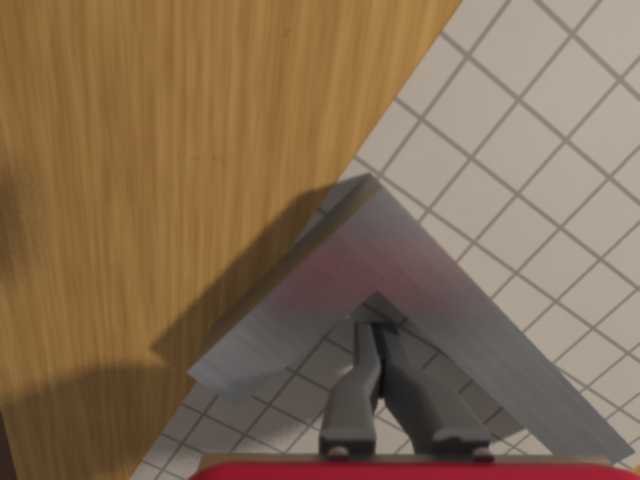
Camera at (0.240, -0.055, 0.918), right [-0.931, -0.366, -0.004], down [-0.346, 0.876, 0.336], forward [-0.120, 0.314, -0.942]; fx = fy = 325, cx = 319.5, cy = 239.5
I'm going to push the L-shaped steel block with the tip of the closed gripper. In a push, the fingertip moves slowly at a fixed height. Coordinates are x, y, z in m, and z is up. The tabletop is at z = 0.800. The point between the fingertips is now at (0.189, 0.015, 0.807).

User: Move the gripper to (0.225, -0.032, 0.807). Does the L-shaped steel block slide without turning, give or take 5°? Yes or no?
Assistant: No

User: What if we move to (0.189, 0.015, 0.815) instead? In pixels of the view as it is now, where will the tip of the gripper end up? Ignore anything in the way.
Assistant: (375, 355)
